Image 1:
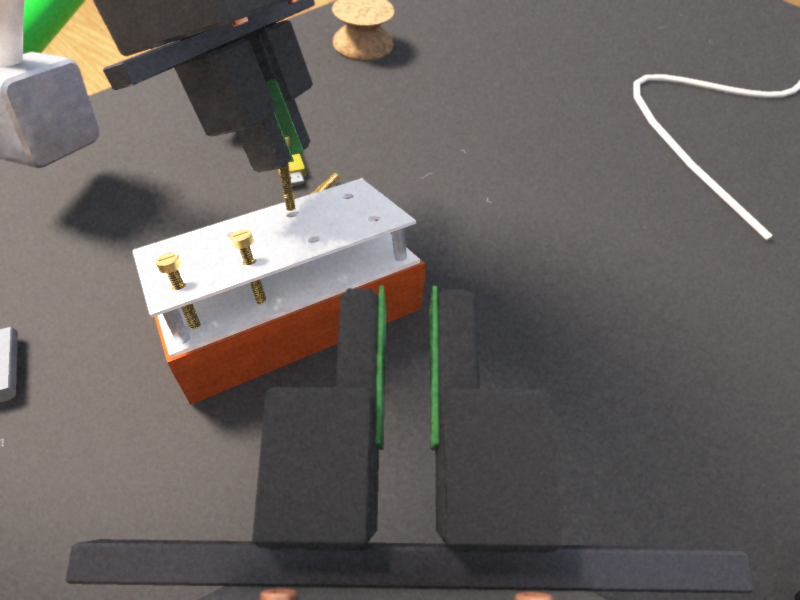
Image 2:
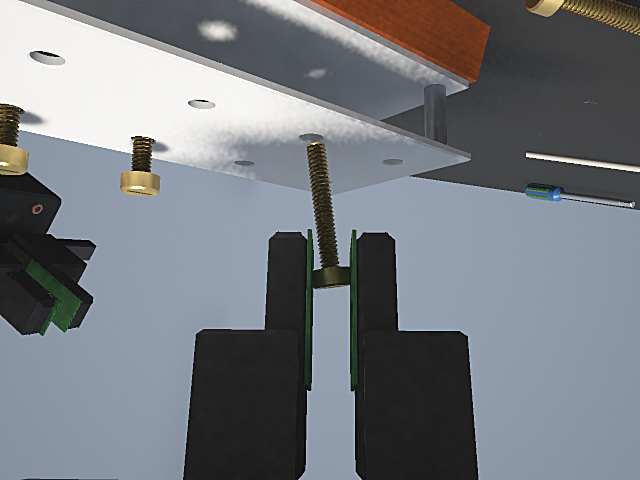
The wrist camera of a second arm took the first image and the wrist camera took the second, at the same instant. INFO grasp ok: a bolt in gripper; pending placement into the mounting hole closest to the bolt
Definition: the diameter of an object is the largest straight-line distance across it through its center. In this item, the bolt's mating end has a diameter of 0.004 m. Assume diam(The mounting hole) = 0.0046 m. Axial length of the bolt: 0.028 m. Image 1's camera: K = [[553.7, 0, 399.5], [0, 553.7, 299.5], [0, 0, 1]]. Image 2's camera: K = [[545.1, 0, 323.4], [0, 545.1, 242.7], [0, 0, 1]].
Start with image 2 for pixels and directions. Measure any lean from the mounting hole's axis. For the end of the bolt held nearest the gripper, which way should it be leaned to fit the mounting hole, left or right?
left

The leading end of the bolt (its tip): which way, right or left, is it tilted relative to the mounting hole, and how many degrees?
Left, 7°

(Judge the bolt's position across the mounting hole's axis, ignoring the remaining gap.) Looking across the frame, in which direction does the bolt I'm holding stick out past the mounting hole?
To the right.

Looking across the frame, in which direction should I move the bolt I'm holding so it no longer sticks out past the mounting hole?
To the left.
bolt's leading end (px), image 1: [291, 209]
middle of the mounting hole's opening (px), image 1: [292, 214]
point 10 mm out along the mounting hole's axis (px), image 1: [286, 191]
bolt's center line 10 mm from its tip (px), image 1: [287, 184]
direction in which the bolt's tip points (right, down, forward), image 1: [0.06, 0.87, 0.50]
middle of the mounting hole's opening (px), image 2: [311, 138]
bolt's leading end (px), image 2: [315, 145]
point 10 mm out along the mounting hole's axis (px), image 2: [310, 186]
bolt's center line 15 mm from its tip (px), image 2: [324, 218]
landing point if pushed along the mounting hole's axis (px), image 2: [315, 137]
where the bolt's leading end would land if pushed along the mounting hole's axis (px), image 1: [291, 213]

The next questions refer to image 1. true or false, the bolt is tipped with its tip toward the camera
true

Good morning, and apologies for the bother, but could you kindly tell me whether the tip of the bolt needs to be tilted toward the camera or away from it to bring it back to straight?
Away
